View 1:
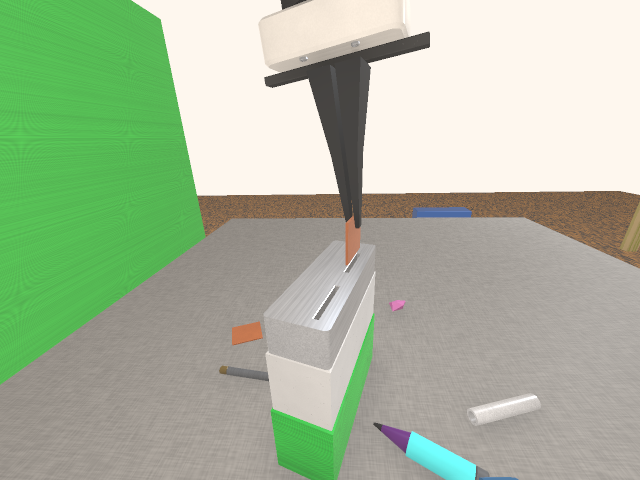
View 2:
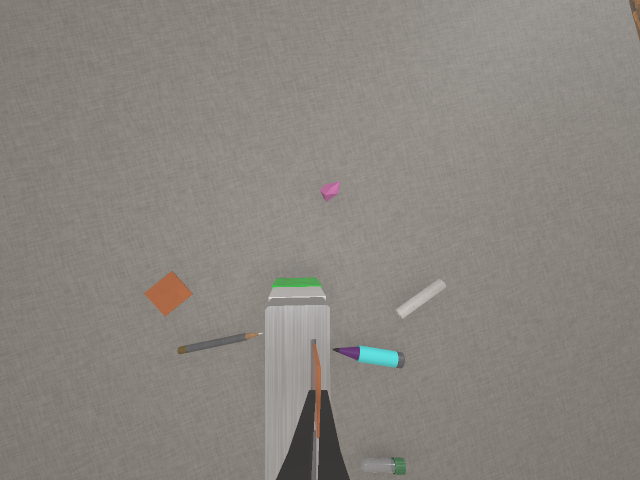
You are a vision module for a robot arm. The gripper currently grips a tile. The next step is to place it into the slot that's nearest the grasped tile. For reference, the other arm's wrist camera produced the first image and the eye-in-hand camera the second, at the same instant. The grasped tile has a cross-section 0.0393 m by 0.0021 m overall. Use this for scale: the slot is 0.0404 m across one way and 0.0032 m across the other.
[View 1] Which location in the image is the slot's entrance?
(353, 261)
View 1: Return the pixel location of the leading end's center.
(353, 255)
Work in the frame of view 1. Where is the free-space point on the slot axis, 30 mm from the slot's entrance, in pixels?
(353, 229)
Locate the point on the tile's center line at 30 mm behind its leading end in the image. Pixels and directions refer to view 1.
(353, 222)
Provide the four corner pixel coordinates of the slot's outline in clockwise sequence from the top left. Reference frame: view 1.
(357, 252), (360, 253), (348, 272), (344, 271)
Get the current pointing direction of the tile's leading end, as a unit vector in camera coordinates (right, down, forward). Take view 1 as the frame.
[0.02, 0.93, 0.38]
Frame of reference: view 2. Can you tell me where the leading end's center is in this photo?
(314, 372)
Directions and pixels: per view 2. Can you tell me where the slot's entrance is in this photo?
(313, 369)
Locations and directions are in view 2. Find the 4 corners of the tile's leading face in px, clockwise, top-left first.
(312, 343), (315, 343), (315, 401), (312, 402)
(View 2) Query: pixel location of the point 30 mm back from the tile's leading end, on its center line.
(317, 397)
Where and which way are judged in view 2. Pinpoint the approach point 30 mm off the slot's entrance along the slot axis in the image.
(317, 391)
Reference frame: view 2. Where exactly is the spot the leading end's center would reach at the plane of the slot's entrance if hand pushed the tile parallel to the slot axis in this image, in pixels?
(313, 369)
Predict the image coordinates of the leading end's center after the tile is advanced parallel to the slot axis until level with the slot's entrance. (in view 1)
(353, 261)
